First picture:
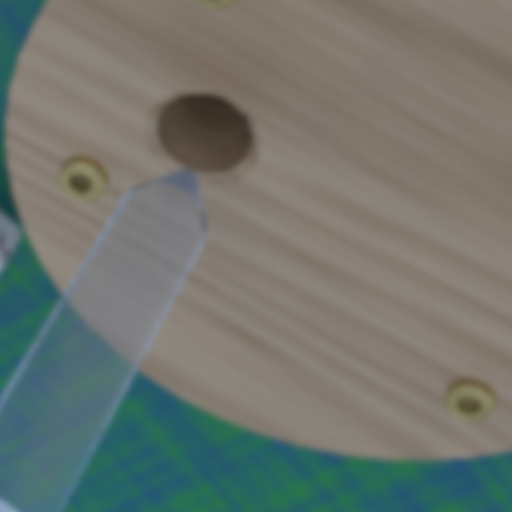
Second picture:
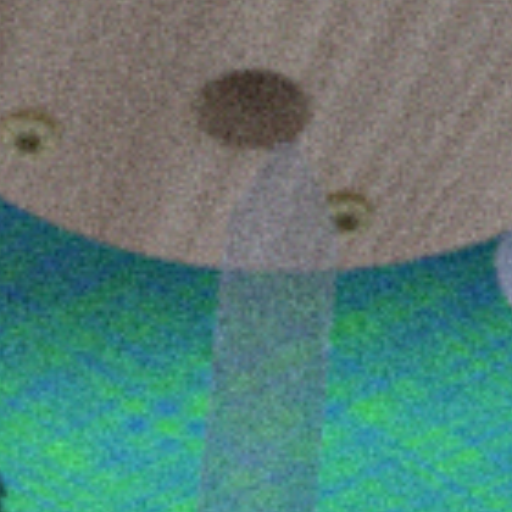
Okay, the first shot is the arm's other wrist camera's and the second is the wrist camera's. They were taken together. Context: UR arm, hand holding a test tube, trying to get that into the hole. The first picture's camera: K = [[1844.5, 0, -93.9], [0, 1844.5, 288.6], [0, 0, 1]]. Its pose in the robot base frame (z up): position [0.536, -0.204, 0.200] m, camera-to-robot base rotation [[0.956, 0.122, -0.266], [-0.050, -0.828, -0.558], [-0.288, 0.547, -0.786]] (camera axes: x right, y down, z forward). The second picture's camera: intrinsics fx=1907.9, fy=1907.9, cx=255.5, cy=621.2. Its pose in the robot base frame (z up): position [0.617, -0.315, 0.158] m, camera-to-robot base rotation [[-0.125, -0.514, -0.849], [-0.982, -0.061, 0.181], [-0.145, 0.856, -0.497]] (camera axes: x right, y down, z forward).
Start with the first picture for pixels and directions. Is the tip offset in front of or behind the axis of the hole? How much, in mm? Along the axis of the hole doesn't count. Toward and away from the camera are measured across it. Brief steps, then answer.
The first picture: tip at (187, 178), hole at (201, 139)
The second picture: tip at (289, 148), hole at (252, 119)
Let g be the gap along the axis, d the offset away from the first picture's camera, and s the offset to the right in the first picture
s ≈ 0.1 mm
In the first picture it looks 3.7 mm out along the axis: 0.62 g + 0.78 d = 3.7
In the second picture it looks 2.8 mm across the axis (right is positive): 0.99 d + 0.14 s = 2.8
Solving: g = 2.4 mm, d = 2.8 mm
Final answer: Behind, 2.8 mm
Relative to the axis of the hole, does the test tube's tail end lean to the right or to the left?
Left
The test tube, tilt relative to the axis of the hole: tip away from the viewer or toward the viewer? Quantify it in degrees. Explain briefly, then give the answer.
Tip at (187, 178)
30 mm back along its center line: (72, 378)
If it were straight, that would be at (96, 405)
The difference has a component of 15.3 px toward the viewer
At about 8.72 px/mm, that's 15.3 / 8.72 = 1.8 mm
Its tail end leans asin(1.8 / 30) = 3° that way, so its tip points away from the viewer
Final answer: Away, 3°
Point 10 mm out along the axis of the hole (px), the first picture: (174, 206)
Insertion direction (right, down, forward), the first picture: [0.34, -0.64, 0.69]
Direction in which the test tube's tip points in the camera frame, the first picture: [0.41, -0.56, 0.72]
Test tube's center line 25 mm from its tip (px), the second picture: (262, 444)
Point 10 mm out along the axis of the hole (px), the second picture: (251, 225)
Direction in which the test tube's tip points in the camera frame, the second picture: [0.08, -0.92, 0.39]
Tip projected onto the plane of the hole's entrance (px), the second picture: (289, 123)
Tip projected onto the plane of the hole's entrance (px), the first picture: (193, 162)
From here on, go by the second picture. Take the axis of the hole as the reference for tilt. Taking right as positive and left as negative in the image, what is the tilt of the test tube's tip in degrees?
4°
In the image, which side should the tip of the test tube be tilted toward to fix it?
Left
